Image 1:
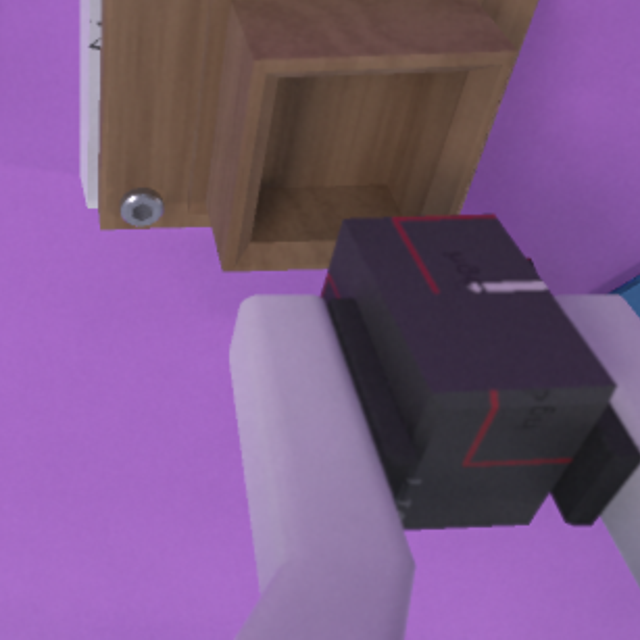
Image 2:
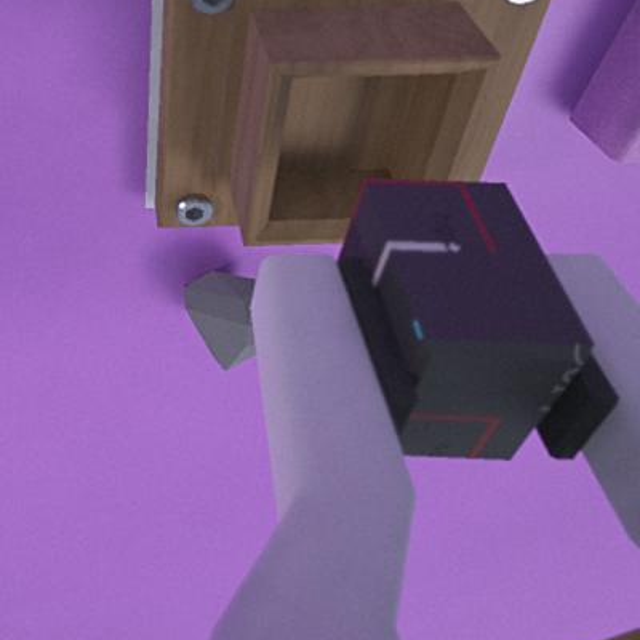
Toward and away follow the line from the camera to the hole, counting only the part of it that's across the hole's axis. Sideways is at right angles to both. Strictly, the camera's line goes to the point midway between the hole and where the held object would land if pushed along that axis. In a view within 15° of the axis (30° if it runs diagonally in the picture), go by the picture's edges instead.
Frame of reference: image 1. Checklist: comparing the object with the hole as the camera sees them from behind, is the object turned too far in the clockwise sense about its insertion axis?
Yes
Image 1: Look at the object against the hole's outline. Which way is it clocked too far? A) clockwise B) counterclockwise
A
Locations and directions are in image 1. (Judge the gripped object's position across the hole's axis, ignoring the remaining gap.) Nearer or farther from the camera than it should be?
farther
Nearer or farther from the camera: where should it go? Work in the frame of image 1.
nearer
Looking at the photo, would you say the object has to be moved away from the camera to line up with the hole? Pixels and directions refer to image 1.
No
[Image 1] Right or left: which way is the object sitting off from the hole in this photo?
left
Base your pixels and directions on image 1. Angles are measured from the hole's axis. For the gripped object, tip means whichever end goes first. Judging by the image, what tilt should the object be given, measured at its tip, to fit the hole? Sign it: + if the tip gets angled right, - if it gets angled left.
3.0°
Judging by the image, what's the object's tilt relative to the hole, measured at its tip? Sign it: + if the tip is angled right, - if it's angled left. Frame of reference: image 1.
-3.0°
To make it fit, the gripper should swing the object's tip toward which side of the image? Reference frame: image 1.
Right
